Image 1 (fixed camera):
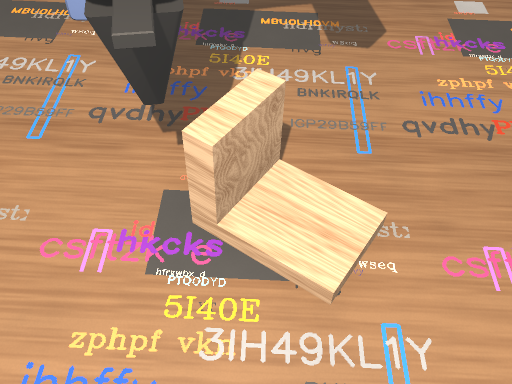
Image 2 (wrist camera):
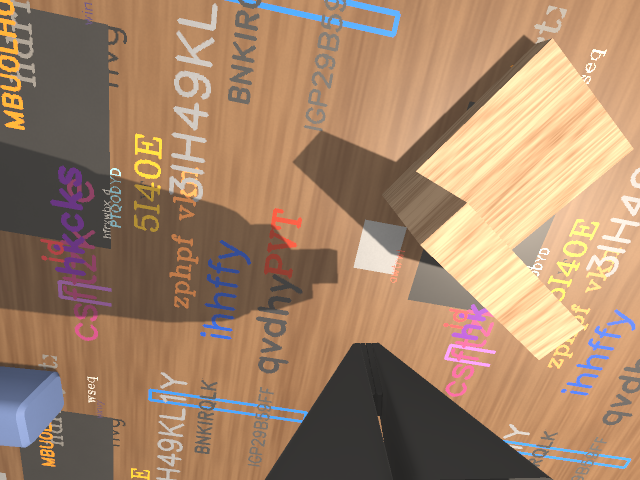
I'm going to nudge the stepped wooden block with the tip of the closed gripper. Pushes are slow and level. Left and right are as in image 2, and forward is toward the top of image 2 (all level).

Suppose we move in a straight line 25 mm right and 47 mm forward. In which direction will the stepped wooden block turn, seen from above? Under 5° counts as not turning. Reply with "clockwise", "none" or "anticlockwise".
clockwise

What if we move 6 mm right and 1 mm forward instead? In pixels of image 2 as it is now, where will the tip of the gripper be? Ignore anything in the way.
[382, 349]

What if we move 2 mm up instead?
[365, 355]

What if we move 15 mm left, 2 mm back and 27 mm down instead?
[324, 316]
